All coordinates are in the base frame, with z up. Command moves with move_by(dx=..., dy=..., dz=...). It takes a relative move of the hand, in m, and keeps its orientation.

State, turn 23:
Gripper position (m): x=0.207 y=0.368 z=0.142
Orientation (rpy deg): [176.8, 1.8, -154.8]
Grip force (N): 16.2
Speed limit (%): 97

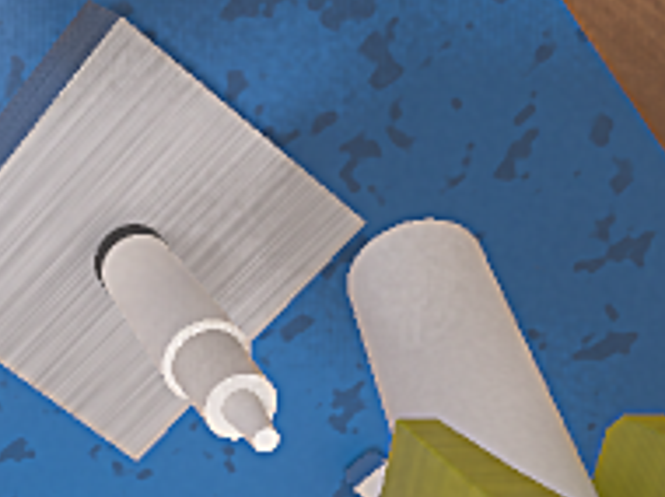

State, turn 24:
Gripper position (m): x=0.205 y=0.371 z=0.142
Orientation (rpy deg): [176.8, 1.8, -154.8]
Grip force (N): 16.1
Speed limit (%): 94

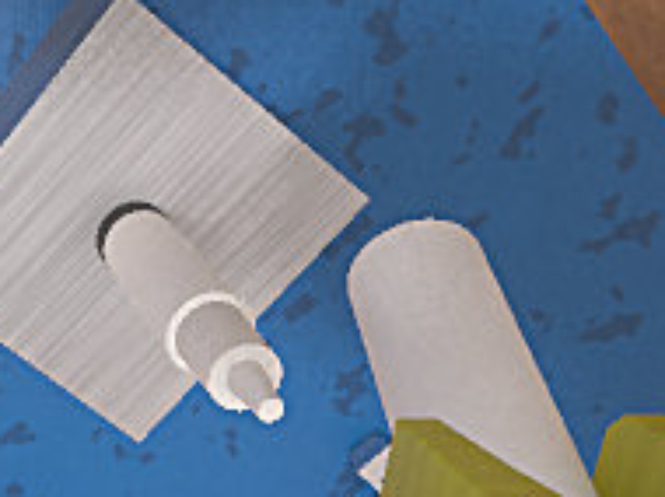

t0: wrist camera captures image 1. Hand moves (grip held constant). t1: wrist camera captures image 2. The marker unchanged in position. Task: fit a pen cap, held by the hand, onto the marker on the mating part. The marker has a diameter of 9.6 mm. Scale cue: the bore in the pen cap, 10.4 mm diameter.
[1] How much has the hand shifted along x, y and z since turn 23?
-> x=-0.002 y=0.003 z=0.000

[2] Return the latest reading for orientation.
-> [176.8, 1.8, -154.8]

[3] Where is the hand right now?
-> x=0.205 y=0.371 z=0.142

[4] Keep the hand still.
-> move_by(dx=0.000, dy=0.000, dz=0.000)
